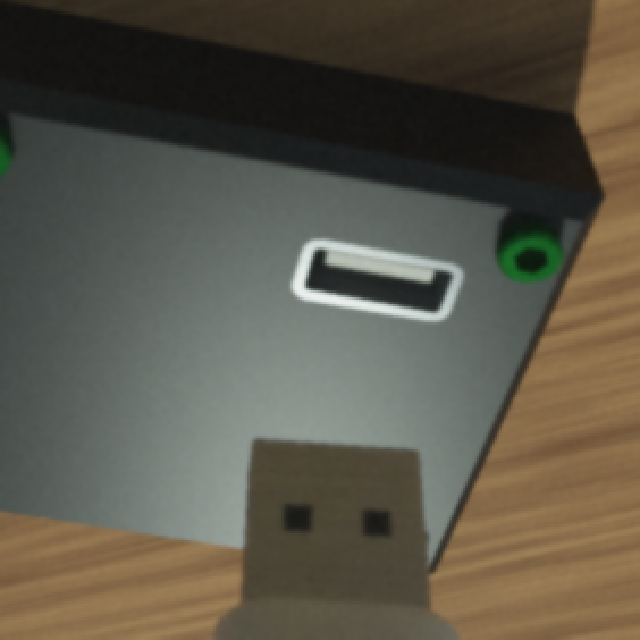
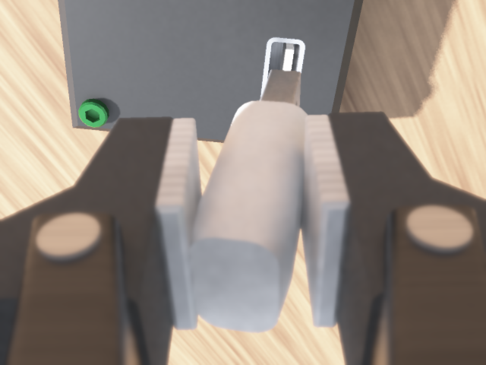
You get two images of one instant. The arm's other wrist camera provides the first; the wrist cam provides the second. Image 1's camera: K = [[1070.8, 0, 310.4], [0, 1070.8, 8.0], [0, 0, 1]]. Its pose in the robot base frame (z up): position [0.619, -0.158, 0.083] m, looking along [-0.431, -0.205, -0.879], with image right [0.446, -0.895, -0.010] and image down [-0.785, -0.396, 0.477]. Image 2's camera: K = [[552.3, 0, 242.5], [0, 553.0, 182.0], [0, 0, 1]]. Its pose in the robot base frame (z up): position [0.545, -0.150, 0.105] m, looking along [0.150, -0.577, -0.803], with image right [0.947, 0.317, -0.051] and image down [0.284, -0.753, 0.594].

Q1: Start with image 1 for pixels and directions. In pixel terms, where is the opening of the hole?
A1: (377, 280)

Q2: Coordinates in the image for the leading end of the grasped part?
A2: (332, 458)

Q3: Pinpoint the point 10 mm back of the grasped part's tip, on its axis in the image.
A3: (333, 603)

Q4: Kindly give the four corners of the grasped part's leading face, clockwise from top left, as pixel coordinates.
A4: (252, 435), (420, 447), (409, 481), (247, 469)

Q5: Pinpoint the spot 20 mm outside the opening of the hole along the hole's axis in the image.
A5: (390, 475)

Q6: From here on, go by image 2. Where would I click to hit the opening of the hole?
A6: (281, 75)

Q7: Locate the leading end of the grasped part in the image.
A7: (285, 105)

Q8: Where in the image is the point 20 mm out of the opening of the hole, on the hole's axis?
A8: (282, 131)

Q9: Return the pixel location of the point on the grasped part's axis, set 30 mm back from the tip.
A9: (248, 239)

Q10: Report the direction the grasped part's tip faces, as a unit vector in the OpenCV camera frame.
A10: [0.20, -0.60, 0.78]

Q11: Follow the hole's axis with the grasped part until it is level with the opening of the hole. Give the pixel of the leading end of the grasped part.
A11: (284, 54)

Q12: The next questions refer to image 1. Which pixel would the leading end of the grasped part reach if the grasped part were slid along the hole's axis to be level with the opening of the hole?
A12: (331, 273)

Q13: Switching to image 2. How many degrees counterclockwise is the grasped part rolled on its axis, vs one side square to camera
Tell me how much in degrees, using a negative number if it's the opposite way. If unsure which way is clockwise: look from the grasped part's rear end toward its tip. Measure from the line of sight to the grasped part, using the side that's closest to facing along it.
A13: 13

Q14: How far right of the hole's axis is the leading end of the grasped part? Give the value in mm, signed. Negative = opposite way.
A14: 0.5

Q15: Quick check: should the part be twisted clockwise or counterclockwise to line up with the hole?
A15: clockwise

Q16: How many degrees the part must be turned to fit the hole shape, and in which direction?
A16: 6° clockwise

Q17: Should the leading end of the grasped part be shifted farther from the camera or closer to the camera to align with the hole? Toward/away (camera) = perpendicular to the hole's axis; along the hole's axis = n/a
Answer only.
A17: Farther

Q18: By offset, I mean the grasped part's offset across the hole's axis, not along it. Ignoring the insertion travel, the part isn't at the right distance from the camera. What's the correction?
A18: Move it farther from the camera.

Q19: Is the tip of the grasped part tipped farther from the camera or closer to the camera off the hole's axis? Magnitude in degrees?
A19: Closer, 1 deg

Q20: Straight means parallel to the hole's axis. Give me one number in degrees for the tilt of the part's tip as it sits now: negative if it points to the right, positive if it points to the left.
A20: -8°

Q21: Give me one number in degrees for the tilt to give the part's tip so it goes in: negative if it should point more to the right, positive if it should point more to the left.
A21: +8°
